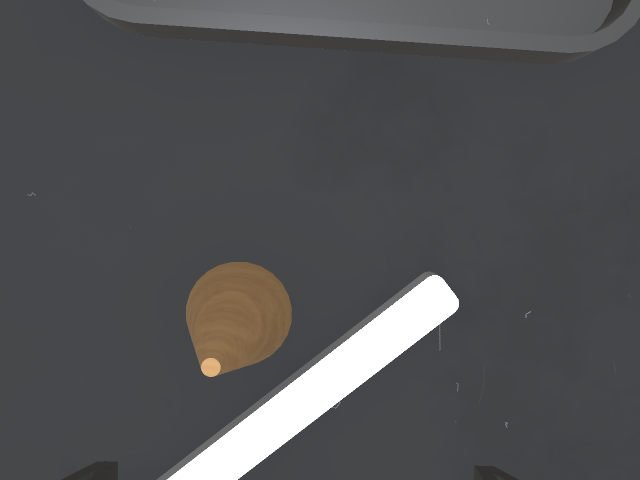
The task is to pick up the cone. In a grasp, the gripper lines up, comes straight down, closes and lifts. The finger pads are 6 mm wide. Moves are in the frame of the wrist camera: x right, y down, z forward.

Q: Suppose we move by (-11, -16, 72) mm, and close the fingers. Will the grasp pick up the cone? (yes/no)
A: yes

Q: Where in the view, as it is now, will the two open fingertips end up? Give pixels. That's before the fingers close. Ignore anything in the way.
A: (160, 338) and (383, 342)

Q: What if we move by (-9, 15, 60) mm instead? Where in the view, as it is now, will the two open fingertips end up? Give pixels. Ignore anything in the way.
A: (156, 444) and (394, 447)

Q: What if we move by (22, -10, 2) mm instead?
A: (225, 421) and (573, 426)

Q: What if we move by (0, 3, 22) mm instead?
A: (149, 450) and (450, 454)
